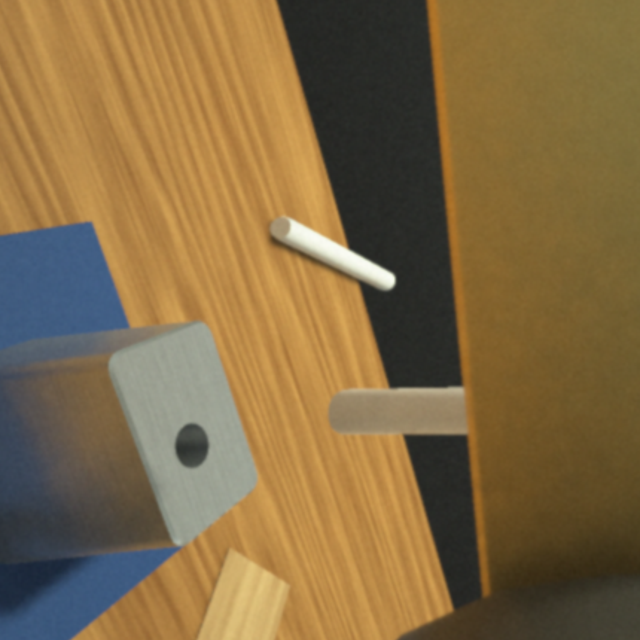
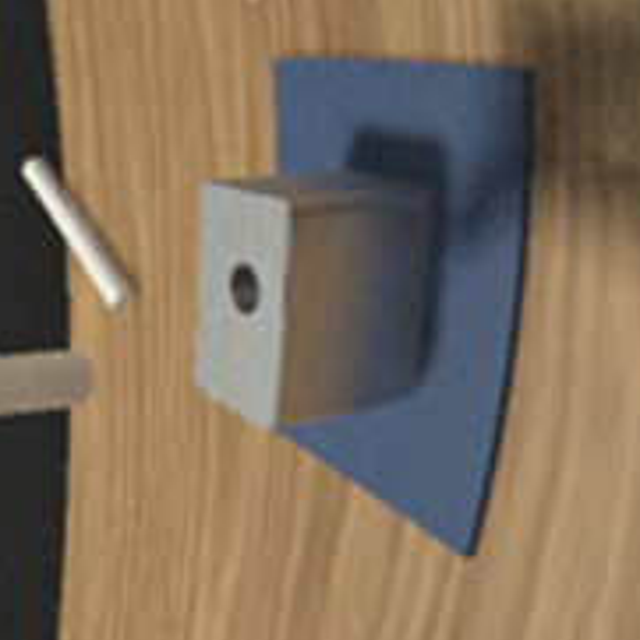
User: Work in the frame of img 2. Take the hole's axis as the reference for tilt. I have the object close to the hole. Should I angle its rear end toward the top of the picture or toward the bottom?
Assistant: Bottom

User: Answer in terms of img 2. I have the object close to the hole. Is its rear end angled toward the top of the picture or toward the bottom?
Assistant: Top

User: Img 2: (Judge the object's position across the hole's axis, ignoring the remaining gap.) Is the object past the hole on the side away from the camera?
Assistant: No

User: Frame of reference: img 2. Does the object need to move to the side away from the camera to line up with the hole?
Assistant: Yes

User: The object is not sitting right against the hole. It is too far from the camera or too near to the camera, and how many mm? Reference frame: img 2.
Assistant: Too near to the camera, by 8 mm.

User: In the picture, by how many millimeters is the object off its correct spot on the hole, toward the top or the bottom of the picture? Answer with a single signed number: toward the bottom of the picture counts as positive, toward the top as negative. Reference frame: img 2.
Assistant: +12 mm

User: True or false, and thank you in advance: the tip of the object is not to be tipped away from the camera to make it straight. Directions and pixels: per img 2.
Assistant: True

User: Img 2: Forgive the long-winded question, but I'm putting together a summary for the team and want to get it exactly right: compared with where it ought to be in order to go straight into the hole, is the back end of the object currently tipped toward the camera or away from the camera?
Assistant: Toward

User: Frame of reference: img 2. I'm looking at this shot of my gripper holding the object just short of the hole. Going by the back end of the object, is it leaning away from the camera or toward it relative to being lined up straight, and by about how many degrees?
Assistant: Toward the camera, 5°
